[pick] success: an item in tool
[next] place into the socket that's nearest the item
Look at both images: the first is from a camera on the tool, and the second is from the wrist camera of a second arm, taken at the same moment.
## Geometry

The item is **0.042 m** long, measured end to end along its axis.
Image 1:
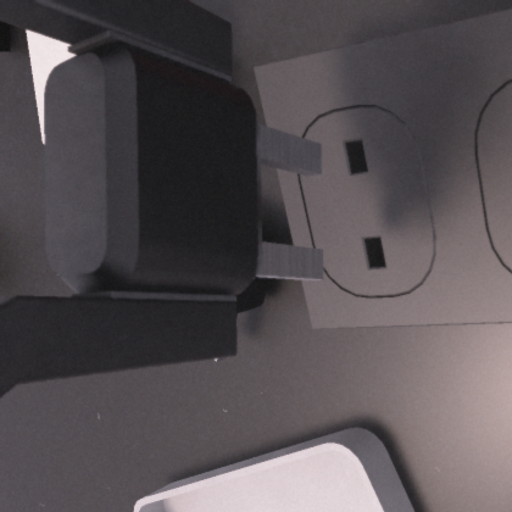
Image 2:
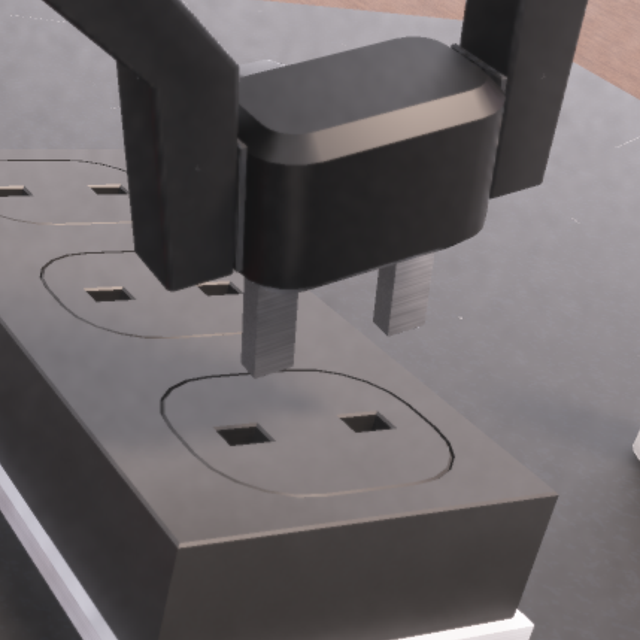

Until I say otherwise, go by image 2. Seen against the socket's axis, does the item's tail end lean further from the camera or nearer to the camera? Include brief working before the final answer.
If it were straight, the item would be seen about 66° from end-on
It's seen about 52° from end-on
Its tail end leans 66 - 52 = 14° nearer to the camera, so its leading end points further from the camera
Final answer: nearer
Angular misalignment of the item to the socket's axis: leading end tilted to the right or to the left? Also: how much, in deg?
right, 7°
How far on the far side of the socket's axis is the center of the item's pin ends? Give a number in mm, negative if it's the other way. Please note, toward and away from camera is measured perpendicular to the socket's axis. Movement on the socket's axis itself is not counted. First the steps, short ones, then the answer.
Image 2: leading end at (333, 346), socket at (306, 427)
Image 1: leading end at (317, 212), socket at (364, 205)
Let g be the gap along the axis, d the offset away from image 2's camera, and s the offset to the right in image 2
s ≈ 0.8 mm
In image 2 it looks 12.4 mm out along the axis: 0.89 g + 0.46 d = 12.4
In image 1 it looks 9.6 mm out along the axis: 0.62 g - 0.61 d + 0.49 s = 9.6
Solving: g = 14.2 mm, d = -0.6 mm
Final answer: -0.6
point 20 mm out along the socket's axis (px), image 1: (299, 213)
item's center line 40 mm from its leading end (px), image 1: (92, 169)
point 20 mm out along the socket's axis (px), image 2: (337, 308)
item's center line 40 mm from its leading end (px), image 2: (356, 98)
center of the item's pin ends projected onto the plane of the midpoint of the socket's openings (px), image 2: (311, 430)
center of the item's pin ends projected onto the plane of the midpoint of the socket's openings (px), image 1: (362, 207)
